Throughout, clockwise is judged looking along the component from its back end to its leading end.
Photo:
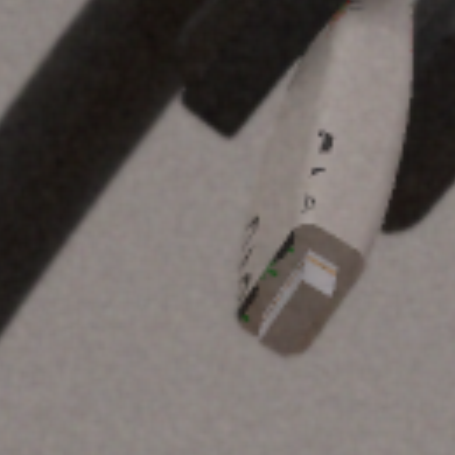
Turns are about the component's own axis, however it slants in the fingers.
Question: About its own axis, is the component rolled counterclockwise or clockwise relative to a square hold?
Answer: clockwise
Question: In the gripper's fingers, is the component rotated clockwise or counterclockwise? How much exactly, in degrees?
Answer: 5.1° clockwise
